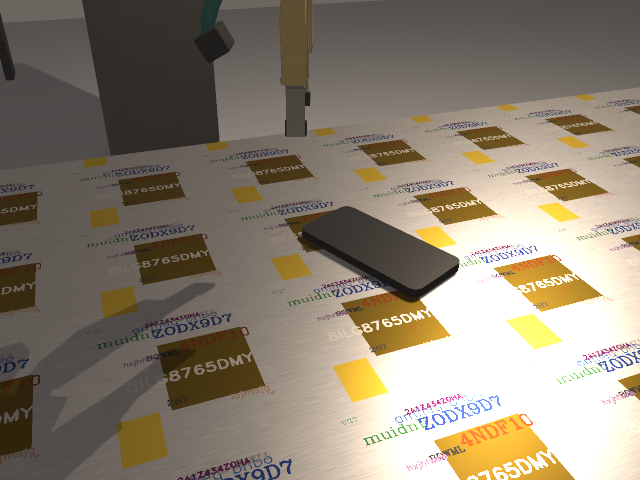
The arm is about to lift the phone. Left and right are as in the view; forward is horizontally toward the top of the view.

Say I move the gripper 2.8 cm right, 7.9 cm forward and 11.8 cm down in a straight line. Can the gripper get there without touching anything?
Yes.
